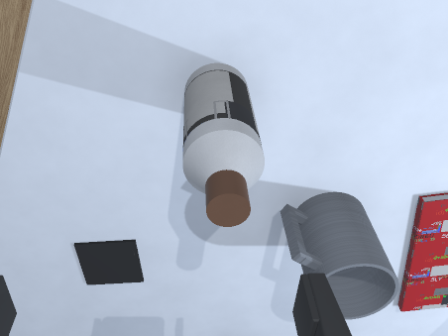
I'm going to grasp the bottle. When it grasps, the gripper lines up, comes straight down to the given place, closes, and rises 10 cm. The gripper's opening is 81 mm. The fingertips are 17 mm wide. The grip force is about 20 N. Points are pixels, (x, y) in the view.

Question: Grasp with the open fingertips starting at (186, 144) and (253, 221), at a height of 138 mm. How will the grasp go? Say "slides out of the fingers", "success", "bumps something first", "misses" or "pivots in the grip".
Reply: success
